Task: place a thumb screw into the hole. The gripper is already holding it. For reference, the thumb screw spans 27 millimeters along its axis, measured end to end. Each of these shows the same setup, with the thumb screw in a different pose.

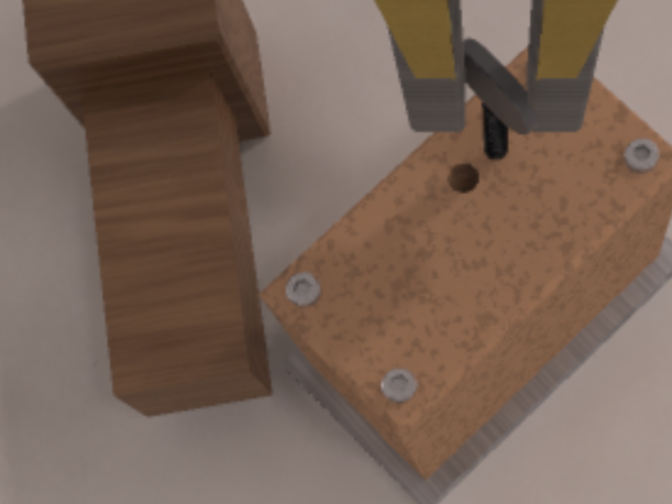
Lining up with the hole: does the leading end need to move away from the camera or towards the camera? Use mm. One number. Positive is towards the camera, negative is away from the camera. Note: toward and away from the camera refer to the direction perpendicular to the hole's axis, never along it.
3

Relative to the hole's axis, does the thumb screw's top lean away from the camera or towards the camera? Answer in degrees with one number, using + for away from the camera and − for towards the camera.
-9

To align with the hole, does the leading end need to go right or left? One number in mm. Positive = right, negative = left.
-6
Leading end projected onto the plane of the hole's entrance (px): (496, 155)
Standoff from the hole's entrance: 2 mm

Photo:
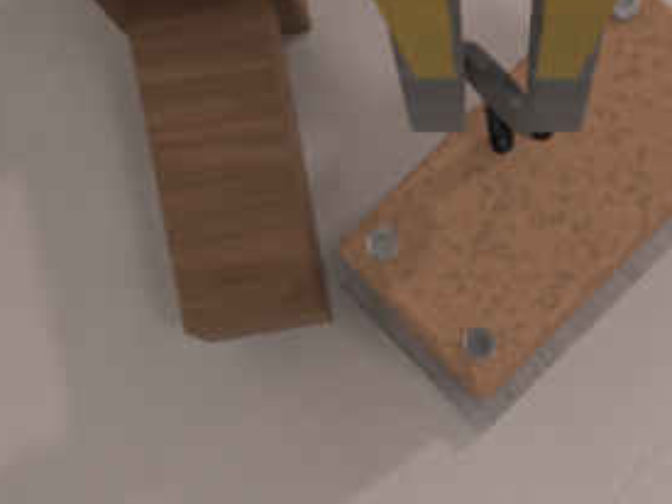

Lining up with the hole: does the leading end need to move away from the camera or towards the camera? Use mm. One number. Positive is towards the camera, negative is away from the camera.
-3

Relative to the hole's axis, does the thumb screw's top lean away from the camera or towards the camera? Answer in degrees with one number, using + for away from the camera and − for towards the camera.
0

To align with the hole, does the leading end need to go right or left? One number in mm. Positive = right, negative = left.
6
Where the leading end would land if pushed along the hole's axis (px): (502, 142)
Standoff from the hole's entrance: 0 mm

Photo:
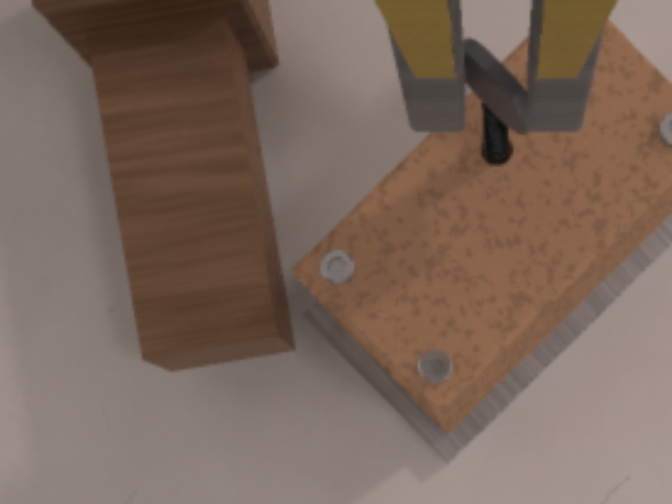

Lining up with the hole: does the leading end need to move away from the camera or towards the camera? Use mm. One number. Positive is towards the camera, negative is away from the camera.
0

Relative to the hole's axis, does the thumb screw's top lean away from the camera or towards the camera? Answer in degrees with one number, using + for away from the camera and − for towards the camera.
0

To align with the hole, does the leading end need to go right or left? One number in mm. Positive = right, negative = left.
0
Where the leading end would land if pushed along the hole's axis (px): (495, 149)
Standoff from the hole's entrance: 0 mm

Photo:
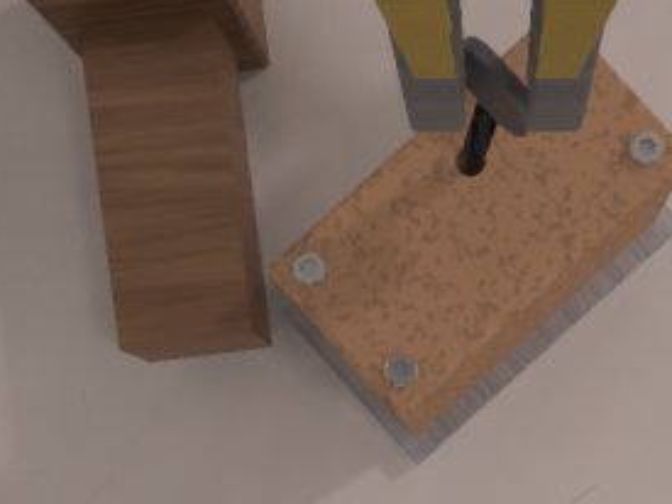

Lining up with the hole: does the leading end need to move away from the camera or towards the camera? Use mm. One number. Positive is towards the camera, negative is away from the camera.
1

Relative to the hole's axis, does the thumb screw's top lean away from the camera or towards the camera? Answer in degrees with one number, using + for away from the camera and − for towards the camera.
-1

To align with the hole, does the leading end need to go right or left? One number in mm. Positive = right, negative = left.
-1
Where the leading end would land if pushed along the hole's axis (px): (476, 157)
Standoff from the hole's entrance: 4 mm
